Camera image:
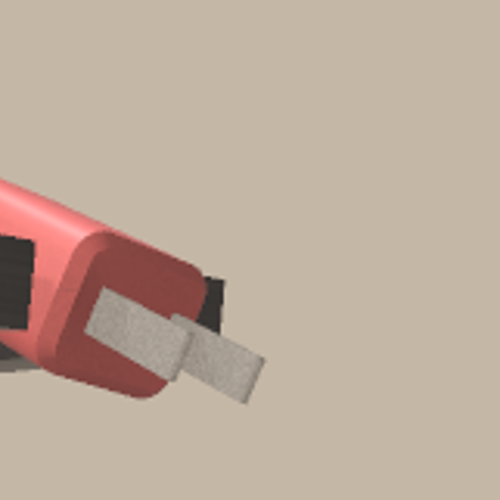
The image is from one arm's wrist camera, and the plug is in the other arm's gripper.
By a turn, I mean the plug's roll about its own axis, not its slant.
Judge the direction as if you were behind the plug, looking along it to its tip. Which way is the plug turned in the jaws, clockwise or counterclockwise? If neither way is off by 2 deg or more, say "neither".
Counterclockwise
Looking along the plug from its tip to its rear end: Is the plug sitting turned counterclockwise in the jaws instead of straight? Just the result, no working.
No
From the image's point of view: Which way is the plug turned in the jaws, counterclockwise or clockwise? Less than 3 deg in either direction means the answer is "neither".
Clockwise
